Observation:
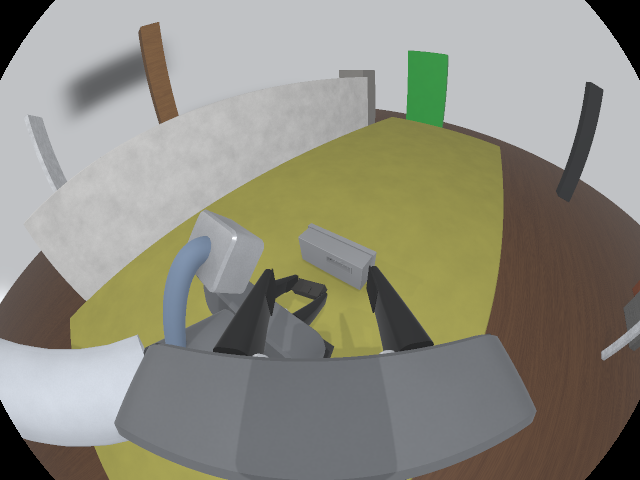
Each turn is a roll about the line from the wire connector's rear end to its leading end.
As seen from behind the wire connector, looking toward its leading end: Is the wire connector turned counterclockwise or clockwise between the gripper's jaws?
Counterclockwise
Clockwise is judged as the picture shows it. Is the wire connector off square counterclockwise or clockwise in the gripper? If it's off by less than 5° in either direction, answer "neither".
Counterclockwise
